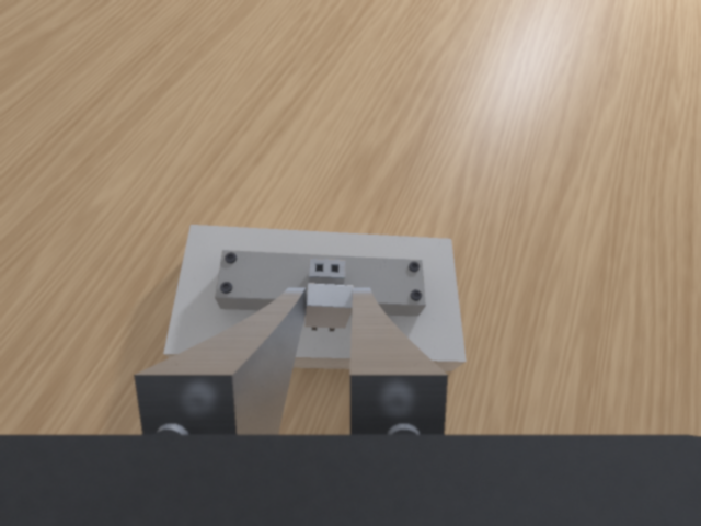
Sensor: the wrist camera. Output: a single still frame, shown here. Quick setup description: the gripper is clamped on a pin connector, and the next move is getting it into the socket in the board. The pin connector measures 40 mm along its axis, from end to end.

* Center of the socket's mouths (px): (327,267)
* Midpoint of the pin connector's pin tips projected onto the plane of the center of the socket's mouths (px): (322,334)
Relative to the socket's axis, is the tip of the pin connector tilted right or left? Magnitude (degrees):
Left, 2°
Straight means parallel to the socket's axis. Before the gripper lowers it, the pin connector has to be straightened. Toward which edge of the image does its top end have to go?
Left
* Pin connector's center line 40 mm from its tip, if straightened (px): (326,295)
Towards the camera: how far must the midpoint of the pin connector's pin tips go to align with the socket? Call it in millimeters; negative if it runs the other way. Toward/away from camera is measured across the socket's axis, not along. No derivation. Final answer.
-35.4
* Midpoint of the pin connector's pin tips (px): (322,328)
